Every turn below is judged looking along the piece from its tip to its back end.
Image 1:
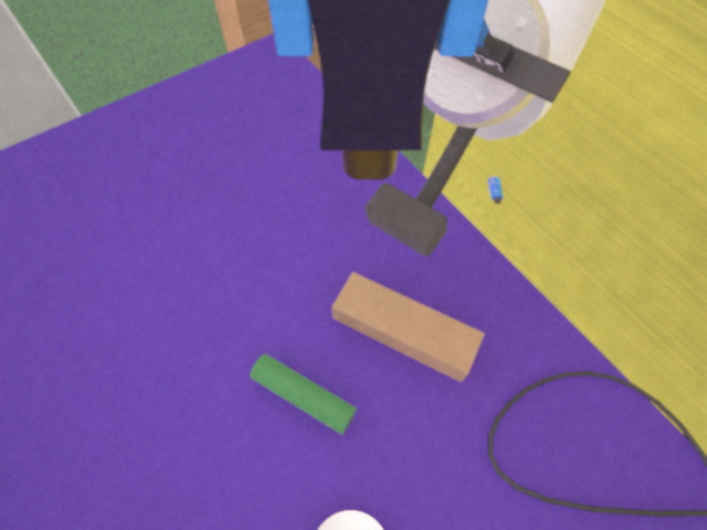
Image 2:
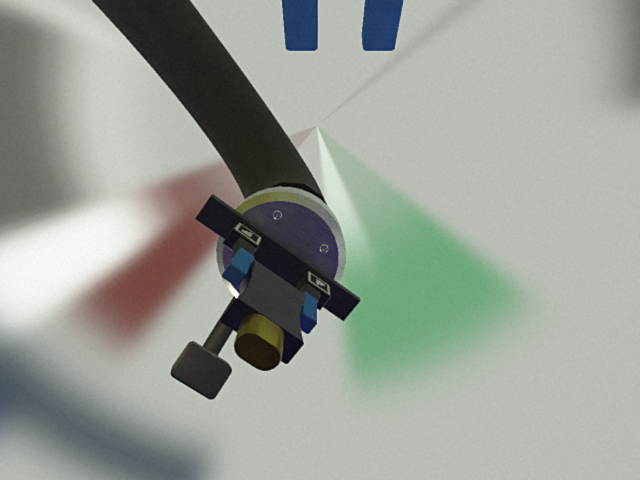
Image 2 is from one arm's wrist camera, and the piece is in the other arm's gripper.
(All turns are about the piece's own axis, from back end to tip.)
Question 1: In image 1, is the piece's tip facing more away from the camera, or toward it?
Away

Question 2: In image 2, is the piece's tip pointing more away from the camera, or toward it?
Toward

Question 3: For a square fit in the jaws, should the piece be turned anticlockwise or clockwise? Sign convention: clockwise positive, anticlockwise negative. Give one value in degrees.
0
